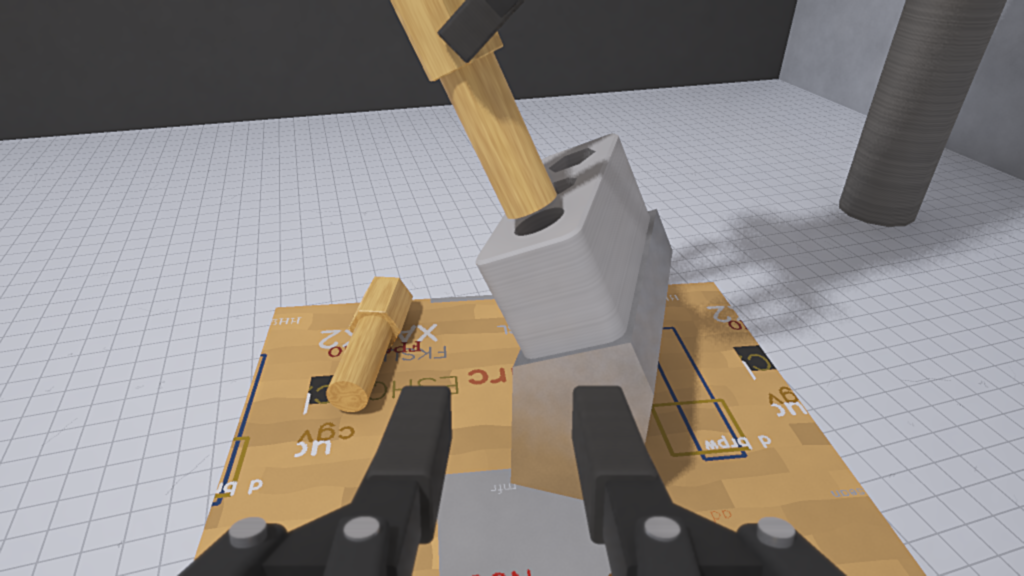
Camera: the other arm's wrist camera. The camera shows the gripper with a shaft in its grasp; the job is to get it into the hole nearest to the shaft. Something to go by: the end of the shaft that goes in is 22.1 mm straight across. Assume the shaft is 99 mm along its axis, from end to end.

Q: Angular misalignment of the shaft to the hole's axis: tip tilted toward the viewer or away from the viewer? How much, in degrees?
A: Toward, 2.5°
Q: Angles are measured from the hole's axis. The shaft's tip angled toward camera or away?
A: toward
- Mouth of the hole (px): (539, 221)
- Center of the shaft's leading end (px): (531, 205)
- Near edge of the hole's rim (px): (542, 229)
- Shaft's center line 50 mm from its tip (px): (477, 88)
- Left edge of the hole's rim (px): (514, 233)
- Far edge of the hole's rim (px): (535, 213)
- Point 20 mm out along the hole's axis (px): (518, 178)
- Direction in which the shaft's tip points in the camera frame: [0.42, 0.84, 0.35]
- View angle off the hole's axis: 71.3°
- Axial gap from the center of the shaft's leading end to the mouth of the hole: 8 mm
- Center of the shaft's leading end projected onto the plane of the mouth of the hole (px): (539, 221)
